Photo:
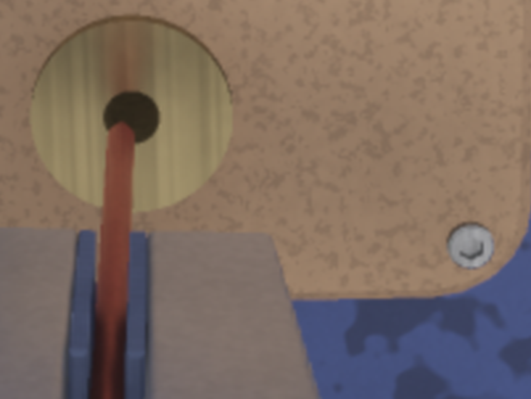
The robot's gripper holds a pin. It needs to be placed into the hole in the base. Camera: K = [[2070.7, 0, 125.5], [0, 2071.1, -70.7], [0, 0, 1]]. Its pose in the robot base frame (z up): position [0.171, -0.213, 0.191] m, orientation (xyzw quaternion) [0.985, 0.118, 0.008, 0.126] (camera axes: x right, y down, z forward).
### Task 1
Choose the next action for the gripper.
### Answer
It's lined up and straight, so slide it straight in.
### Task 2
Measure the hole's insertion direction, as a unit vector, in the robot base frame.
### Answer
[0.00, 0.00, -1.00]
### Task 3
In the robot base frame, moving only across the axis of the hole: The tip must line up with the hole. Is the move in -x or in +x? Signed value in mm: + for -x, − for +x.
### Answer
-0.8
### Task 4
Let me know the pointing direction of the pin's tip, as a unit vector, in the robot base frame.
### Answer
[0.00, 0.00, -1.00]
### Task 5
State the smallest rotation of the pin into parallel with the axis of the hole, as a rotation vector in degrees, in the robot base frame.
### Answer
[0, 0, 0]
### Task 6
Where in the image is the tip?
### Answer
(121, 123)
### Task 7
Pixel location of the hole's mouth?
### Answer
(131, 117)
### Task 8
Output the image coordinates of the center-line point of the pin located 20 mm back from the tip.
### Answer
(117, 215)
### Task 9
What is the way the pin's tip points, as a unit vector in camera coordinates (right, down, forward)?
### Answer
[0.02, -0.25, 0.97]
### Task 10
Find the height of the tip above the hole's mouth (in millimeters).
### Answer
1.6
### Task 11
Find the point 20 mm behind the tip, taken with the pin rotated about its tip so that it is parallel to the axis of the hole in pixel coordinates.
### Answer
(117, 215)
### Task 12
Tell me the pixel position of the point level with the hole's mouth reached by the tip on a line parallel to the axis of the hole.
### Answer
(122, 117)
